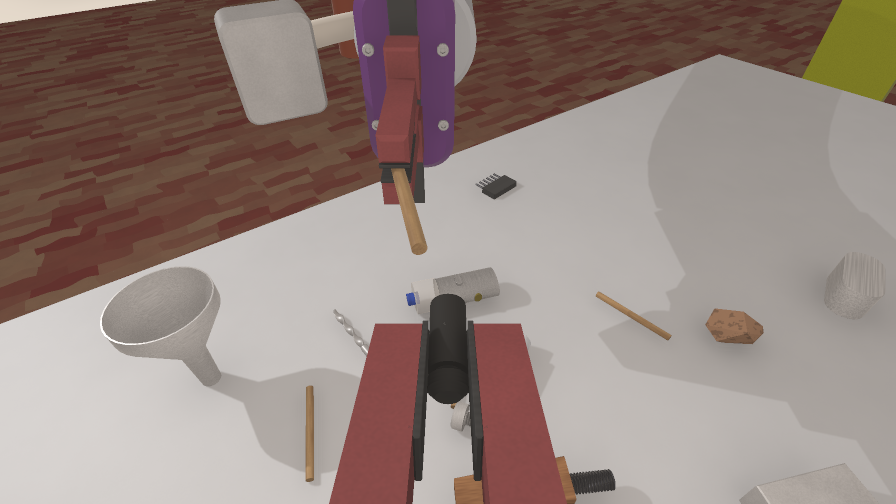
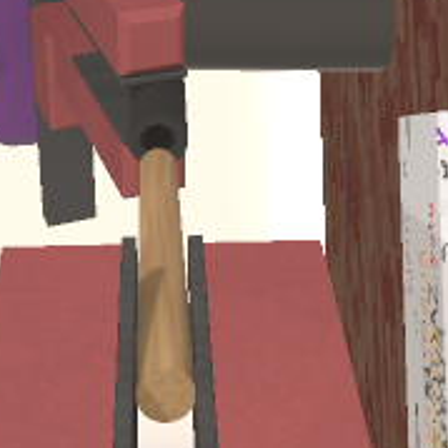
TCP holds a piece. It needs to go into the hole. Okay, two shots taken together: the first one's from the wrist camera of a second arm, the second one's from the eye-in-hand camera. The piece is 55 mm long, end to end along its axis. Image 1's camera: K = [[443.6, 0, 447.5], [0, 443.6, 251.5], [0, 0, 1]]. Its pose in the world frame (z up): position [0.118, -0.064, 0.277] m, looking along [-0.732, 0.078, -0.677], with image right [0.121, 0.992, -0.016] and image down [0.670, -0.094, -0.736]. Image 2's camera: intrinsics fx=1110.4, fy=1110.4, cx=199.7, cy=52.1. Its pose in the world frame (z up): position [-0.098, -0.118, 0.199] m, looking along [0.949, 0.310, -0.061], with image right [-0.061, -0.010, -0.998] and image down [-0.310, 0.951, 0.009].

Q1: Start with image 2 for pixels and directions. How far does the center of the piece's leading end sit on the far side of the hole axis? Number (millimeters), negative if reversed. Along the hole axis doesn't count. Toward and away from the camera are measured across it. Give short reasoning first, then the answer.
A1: Image 2: tip at (158, 166), hole at (158, 141)
Image 1: tip at (419, 248), hole at (448, 305)
Let g be the gap along the axis, d the offset away from image 2's camera, and s the offset to the right in image 2
s ≈ 0.0 mm
In image 2 it looks 3.1 mm out along the axis: 0.49 g + 0.87 d = 3.1
In image 1 it looks 15.4 mm out along the axis: 0.77 g - 0.64 s = 15.4
Solving: g = 20.0 mm, d = -7.7 mm
=> -7.7

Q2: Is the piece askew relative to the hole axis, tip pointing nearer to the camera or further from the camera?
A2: further

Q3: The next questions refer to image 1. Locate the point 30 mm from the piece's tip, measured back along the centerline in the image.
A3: (402, 187)

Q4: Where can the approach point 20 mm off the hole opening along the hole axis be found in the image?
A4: (448, 248)

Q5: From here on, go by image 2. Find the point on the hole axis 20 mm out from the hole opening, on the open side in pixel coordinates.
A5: (159, 219)

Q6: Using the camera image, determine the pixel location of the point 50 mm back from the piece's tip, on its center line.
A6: (164, 360)

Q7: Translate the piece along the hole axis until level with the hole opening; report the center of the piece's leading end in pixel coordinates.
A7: (157, 92)

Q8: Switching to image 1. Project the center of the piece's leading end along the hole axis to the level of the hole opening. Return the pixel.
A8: (415, 305)

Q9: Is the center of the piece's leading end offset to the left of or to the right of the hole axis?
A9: left

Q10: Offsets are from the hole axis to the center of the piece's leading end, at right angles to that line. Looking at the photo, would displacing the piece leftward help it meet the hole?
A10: No

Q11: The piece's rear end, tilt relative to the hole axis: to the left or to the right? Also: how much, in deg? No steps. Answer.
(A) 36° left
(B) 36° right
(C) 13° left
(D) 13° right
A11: C

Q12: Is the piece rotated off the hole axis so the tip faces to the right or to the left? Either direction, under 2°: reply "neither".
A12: right
